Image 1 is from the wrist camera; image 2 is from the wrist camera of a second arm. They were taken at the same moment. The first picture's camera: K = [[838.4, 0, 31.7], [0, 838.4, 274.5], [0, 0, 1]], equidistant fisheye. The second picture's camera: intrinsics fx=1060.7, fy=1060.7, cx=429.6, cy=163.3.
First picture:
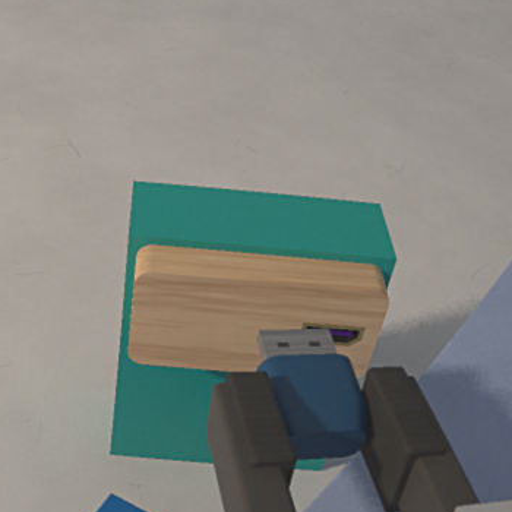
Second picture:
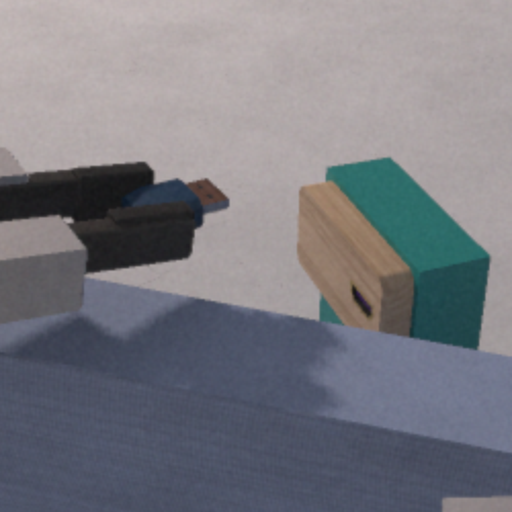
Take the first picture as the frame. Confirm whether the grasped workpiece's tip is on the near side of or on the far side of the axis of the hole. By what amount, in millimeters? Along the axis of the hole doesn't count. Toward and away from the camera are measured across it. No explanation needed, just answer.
38.7 mm to the near side
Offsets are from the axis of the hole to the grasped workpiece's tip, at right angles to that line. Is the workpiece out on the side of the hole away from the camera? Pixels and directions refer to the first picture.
No
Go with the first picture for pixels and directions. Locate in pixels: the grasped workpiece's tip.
(291, 336)
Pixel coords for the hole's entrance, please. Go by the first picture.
(331, 334)
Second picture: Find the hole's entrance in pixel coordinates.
(361, 302)
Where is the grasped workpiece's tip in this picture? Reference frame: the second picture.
(218, 194)
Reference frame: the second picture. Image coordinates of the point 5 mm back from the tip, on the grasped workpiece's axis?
(203, 199)
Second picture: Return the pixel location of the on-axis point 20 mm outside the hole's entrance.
(300, 316)
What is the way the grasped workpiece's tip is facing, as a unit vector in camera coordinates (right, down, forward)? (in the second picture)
[0.80, -0.22, 0.56]
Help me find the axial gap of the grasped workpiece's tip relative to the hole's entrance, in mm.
38.2
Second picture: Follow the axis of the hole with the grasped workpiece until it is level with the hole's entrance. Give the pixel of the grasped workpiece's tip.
(339, 174)
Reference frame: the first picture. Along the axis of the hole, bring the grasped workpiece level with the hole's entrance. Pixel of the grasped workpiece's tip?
(276, 219)
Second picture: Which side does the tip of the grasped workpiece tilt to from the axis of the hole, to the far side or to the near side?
Far side
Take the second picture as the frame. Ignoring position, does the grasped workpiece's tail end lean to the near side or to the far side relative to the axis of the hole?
Near side
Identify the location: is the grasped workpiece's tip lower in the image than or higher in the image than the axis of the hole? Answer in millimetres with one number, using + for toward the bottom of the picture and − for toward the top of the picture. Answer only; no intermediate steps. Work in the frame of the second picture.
-39.6
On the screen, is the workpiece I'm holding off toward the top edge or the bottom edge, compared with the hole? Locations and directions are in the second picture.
top
